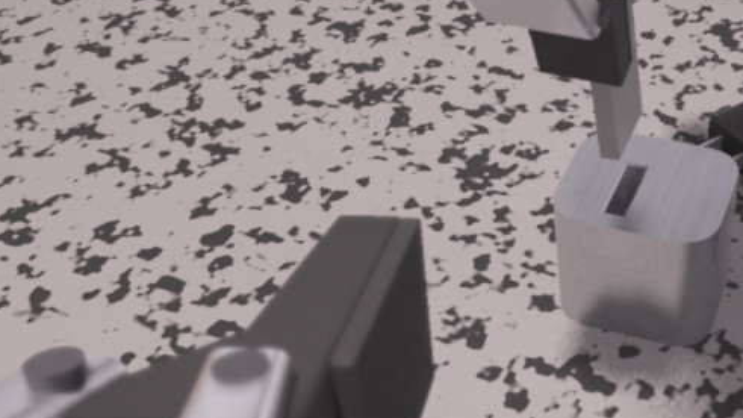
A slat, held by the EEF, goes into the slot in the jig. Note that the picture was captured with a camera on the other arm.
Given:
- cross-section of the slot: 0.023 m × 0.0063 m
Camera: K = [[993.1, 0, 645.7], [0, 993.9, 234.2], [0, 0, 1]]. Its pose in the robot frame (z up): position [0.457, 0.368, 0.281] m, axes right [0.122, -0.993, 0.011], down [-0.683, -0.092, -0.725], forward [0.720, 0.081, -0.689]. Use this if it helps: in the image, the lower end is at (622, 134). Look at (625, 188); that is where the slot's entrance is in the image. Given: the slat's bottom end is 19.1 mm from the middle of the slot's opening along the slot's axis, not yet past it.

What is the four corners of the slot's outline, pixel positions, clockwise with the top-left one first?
(627, 163), (646, 167), (624, 215), (603, 211)
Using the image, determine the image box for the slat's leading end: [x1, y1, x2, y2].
[600, 110, 642, 161]
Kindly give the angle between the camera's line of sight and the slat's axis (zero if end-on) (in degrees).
51.3
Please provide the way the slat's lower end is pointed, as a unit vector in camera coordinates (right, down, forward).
[0.07, 0.71, 0.70]
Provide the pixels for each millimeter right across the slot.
3.3
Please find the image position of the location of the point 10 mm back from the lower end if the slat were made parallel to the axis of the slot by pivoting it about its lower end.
(621, 106)
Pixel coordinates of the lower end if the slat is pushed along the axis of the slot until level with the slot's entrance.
(622, 185)
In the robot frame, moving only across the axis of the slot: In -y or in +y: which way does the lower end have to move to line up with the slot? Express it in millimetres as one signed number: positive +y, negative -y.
-1
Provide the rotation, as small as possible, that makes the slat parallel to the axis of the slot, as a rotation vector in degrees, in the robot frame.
[5, 2, 0]
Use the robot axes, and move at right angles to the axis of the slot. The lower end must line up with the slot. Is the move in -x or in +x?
-x
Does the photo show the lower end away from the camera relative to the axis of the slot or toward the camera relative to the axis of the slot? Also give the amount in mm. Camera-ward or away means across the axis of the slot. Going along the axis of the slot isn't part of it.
2 mm away
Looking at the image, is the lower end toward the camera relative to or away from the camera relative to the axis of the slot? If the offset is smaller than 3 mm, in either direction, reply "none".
none
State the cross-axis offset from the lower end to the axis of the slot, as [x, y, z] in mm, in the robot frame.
[-1.5, -1.2, 0.0]
